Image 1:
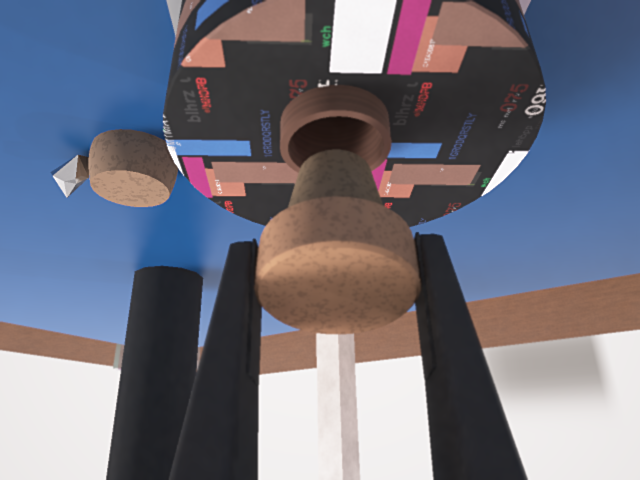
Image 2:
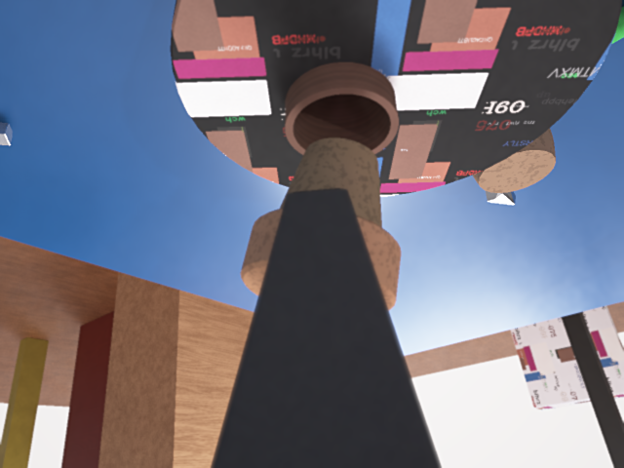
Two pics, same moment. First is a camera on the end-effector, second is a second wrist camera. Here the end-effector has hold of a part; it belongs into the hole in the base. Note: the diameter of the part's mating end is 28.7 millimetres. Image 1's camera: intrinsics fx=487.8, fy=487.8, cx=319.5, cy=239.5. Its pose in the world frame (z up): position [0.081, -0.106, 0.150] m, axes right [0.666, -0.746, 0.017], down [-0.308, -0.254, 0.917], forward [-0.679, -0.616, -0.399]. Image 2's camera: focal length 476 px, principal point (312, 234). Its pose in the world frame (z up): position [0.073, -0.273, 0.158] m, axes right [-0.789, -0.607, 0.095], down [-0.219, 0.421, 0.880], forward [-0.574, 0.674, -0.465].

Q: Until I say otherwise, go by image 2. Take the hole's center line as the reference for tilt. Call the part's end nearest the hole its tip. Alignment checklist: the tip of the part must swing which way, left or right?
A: left

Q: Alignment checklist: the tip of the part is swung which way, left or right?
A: right
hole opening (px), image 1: (335, 149)
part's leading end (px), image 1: (335, 178)
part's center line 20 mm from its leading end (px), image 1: (336, 229)
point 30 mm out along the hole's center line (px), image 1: (339, 234)
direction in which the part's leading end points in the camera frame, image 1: [0.01, -0.77, 0.63]
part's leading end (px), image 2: (341, 161)
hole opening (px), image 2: (341, 129)
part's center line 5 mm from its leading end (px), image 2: (338, 175)
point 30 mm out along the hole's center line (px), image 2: (347, 215)
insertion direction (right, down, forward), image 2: [-0.02, -0.88, 0.47]
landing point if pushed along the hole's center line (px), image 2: (339, 130)
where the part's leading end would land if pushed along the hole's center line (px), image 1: (333, 147)

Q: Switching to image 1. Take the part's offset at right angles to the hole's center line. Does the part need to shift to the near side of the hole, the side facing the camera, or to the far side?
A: far

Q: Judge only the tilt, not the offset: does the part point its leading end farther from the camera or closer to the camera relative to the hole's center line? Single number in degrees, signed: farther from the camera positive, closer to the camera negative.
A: +12

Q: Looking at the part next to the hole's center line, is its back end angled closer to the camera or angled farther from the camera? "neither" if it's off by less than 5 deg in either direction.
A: closer

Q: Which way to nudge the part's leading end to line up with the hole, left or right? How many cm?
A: 0.06 cm right
